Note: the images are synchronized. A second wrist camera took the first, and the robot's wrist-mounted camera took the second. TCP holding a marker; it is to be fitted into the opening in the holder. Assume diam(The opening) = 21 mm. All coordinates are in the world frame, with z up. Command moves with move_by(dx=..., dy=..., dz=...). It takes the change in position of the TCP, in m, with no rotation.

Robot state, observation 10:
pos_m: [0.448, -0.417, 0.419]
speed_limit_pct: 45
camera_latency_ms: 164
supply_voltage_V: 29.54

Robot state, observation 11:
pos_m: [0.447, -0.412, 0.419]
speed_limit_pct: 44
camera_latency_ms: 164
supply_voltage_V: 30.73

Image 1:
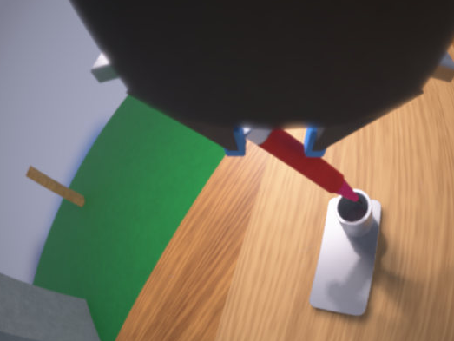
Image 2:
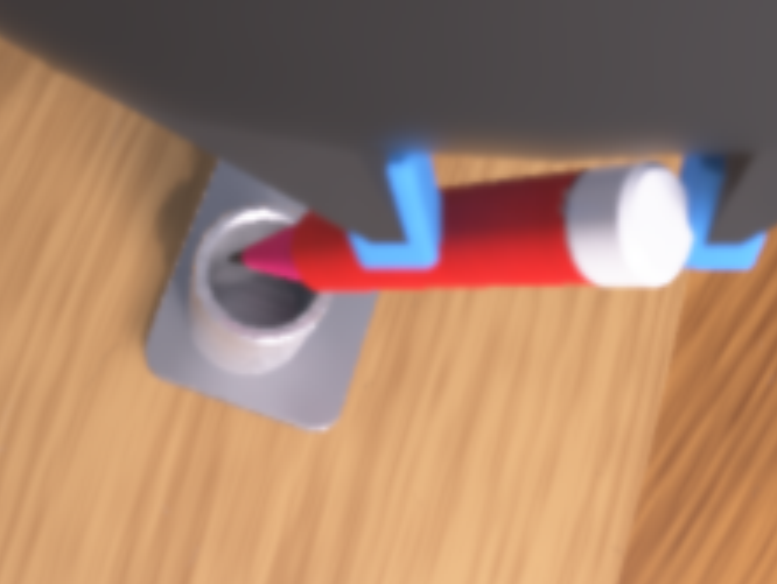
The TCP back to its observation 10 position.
move_by(dx=0.001, dy=-0.005, dz=0.000)
